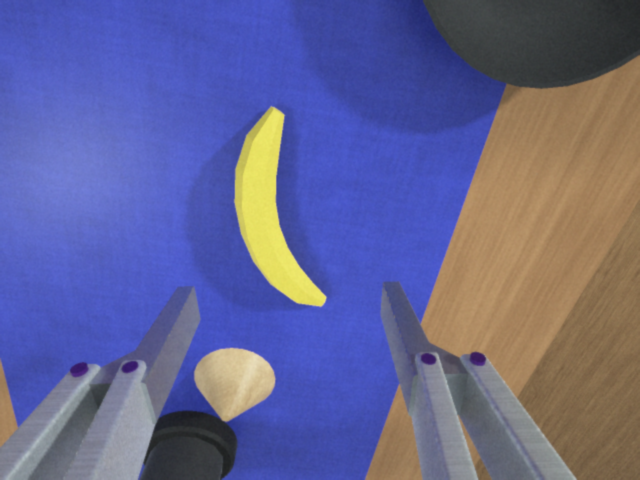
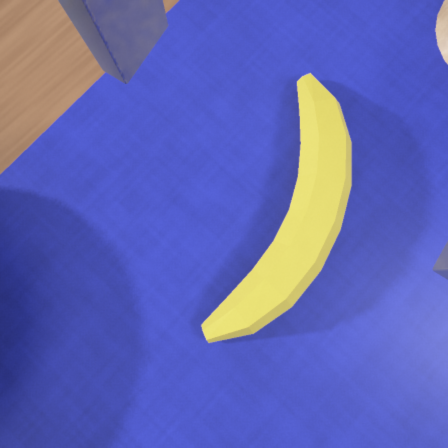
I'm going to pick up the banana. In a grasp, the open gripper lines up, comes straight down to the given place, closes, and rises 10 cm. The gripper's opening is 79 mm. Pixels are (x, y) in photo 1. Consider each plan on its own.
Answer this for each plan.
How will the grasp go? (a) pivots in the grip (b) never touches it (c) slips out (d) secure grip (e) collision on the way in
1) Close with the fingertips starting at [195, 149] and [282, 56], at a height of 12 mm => b
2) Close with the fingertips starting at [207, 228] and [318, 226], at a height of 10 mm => d
